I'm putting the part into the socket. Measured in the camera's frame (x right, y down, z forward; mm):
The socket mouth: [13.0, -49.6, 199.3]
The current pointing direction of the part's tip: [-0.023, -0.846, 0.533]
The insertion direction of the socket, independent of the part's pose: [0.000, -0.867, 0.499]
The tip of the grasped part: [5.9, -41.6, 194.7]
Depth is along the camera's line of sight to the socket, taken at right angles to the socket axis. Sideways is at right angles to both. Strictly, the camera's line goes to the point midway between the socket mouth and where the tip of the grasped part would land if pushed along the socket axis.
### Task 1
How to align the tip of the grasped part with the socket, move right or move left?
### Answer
right
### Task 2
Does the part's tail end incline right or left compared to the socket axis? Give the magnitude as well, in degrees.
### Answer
right, 1 degree
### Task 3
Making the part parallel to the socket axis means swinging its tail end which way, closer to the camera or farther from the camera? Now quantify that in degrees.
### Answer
farther, 2 degrees
